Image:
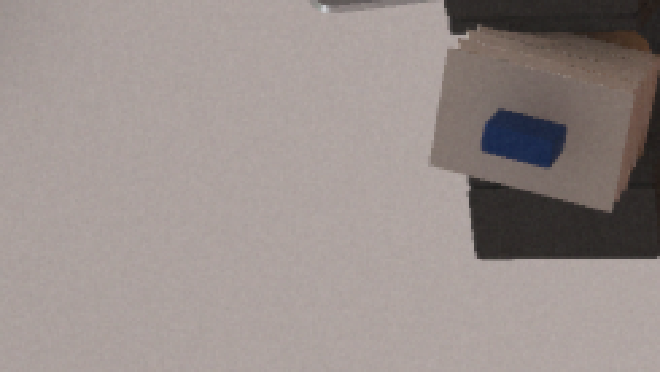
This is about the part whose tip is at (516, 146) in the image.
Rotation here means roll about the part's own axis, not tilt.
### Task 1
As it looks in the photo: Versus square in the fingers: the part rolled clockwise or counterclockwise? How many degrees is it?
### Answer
Clockwise, 15.9 deg
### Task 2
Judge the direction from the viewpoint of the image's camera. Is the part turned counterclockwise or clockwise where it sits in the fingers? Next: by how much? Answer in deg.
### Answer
Clockwise, 15.9 deg
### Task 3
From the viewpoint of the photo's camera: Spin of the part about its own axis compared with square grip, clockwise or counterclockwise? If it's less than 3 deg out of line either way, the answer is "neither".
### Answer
Clockwise
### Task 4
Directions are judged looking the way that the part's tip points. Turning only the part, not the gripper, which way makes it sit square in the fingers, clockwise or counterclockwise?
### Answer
Clockwise
